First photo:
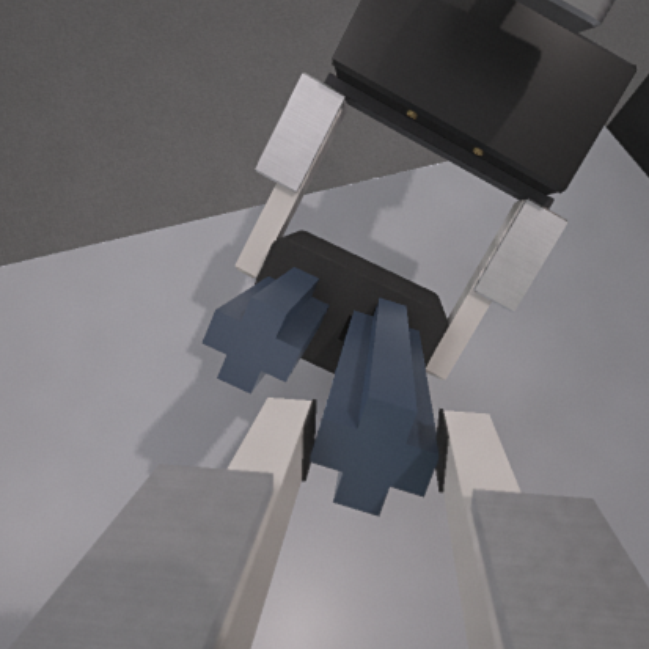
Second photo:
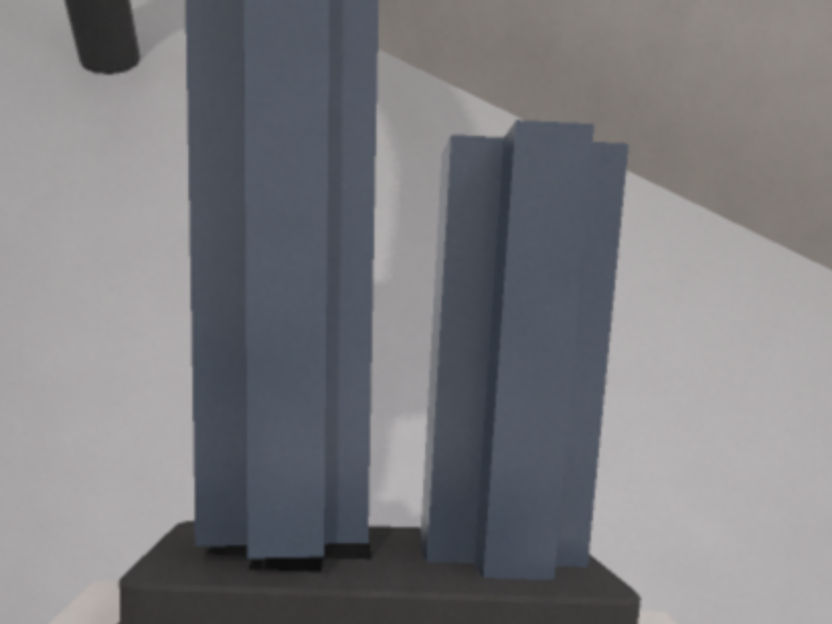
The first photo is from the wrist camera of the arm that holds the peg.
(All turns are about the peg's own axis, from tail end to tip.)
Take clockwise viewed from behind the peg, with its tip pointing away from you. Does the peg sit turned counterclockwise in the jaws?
no
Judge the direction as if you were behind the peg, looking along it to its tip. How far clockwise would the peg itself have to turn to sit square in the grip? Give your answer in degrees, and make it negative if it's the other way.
-14.0
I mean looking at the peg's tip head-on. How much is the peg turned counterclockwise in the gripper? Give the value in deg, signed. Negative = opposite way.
14.0
